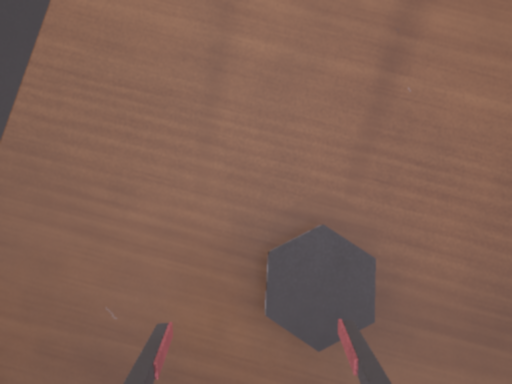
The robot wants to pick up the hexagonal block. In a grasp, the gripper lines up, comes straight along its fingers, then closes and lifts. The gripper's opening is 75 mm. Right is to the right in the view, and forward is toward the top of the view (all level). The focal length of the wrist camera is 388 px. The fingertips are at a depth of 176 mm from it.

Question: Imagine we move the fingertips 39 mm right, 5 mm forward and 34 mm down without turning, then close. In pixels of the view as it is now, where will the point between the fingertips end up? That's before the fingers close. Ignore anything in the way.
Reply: (326, 303)

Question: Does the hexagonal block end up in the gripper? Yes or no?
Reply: Yes

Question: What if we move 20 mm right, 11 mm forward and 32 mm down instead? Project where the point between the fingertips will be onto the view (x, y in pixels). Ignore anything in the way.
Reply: (292, 293)

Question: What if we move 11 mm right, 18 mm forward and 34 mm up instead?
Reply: (285, 296)

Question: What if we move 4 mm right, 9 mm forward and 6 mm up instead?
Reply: (265, 309)

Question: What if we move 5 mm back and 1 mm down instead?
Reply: (255, 337)
